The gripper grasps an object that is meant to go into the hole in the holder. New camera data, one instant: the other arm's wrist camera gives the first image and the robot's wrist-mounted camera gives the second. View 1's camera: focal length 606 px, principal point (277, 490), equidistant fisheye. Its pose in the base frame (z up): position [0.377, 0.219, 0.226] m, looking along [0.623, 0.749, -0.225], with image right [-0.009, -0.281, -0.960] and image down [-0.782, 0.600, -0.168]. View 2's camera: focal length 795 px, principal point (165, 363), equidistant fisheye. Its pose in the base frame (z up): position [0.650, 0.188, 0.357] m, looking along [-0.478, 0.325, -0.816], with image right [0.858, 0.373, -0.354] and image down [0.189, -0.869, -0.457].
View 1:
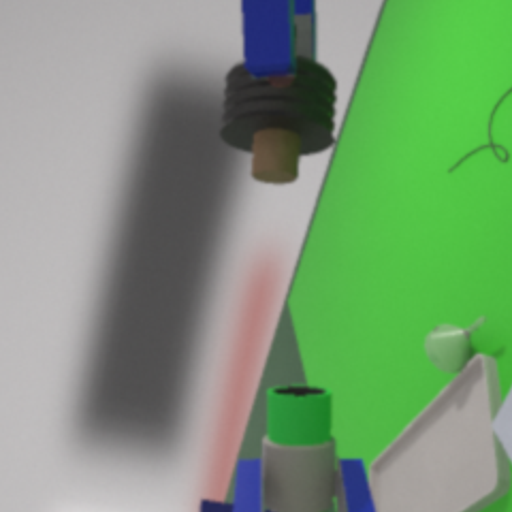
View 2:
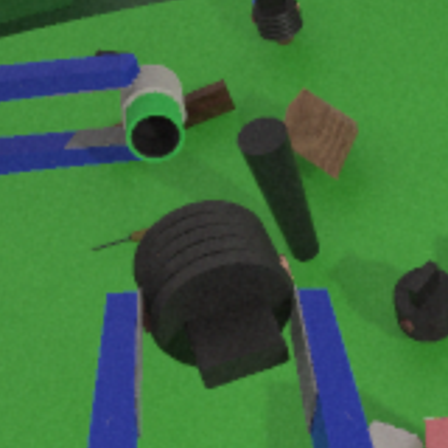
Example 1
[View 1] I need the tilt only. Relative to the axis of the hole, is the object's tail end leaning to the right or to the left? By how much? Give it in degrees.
4° right
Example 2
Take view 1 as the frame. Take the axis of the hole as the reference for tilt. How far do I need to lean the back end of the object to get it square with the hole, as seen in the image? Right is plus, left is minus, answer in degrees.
-4°
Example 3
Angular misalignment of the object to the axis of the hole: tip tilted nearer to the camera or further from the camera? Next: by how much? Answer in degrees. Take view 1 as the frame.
9° nearer
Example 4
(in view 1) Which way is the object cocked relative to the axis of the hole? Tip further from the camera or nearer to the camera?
Nearer
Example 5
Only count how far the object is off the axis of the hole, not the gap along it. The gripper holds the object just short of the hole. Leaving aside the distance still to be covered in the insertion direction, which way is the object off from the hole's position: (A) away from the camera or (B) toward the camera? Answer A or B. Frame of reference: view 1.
A
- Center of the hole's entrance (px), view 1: (299, 391)
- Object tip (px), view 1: (274, 177)
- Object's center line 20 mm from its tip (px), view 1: (278, 118)
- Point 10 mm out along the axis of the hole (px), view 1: (299, 357)
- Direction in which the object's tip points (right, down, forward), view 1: [-0.06, 0.98, 0.19]
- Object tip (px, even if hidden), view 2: (188, 226)
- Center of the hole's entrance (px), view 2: (155, 137)
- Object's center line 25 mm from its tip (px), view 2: (214, 289)
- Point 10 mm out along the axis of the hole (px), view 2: (157, 151)
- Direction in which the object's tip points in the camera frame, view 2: [-0.22, -0.71, 0.67]
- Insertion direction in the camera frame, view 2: [-0.06, -0.70, 0.71]
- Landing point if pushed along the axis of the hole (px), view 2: (172, 113)
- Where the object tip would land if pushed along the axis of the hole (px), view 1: (275, 386)
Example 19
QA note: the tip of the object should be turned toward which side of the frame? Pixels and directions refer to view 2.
Right
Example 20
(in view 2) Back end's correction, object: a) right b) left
b
